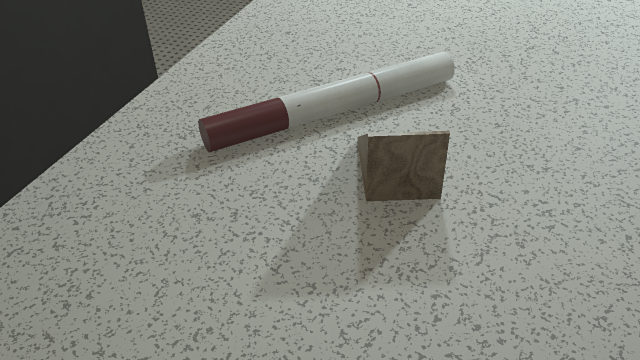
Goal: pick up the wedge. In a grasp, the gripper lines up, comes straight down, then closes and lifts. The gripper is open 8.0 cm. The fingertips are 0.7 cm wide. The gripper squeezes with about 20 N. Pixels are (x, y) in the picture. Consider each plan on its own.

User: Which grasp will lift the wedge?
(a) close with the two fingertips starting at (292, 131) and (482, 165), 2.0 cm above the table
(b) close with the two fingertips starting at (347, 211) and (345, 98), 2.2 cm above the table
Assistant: (a)
